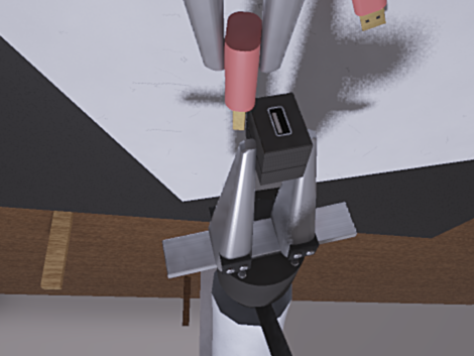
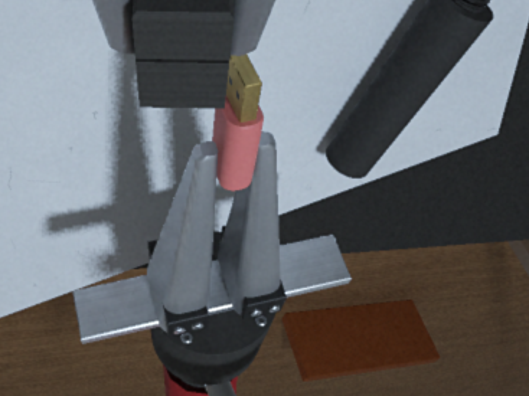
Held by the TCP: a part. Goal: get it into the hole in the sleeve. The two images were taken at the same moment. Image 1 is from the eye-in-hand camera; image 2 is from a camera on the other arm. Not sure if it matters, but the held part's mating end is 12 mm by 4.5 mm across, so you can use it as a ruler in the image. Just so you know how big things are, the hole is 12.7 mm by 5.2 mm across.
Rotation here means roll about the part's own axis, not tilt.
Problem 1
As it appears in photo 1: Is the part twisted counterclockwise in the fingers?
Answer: no
